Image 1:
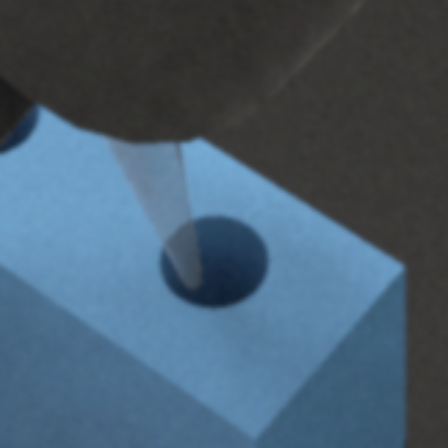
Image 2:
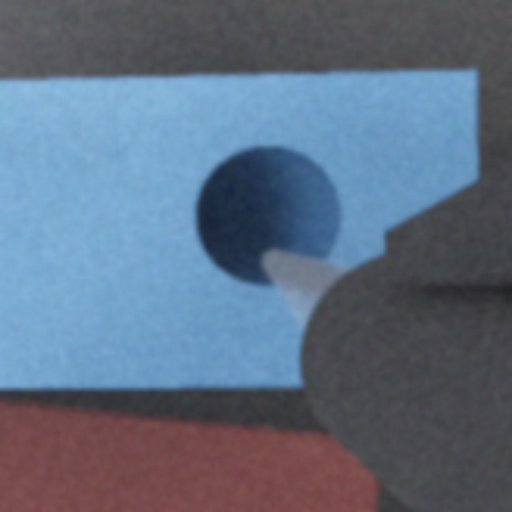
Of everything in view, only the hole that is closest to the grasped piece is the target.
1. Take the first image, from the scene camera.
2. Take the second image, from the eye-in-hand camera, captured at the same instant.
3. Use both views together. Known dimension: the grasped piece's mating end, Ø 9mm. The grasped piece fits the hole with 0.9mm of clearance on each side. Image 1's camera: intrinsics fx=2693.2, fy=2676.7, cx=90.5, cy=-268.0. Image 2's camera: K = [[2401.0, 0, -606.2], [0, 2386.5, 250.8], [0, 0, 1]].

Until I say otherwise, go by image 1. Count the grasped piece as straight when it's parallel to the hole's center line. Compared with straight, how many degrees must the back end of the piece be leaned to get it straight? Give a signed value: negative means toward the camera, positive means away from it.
+3.3°

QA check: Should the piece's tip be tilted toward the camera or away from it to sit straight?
The tip should be tilted 3.3° toward the camera.

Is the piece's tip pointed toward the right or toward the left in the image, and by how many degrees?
Toward the right, 6.8°

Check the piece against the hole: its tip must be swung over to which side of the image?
Left

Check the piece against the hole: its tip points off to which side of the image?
Right

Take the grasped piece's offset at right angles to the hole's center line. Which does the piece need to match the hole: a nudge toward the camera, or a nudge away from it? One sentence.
It needs a nudge away from the camera.

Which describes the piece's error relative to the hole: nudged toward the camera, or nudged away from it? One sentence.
It's nudged toward the camera.

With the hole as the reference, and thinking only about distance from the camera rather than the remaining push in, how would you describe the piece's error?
Closer to the camera than the target

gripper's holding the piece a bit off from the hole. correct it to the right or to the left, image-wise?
to the right
